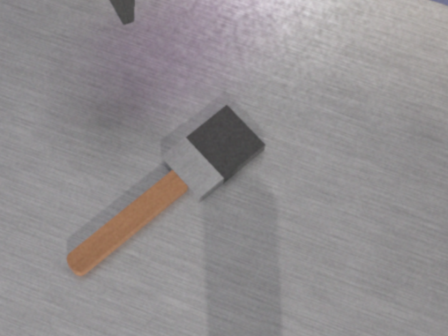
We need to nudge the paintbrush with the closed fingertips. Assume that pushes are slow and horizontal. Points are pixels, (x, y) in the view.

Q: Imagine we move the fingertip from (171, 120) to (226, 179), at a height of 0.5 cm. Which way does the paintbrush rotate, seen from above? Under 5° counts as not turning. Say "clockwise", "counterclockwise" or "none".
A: clockwise
